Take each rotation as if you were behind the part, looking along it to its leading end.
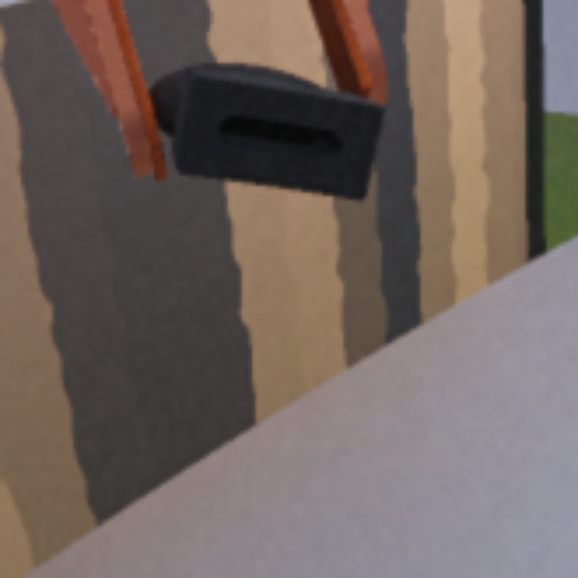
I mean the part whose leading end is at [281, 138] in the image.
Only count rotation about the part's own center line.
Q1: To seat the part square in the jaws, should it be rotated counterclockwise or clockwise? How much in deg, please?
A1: clockwise, 25 degrees
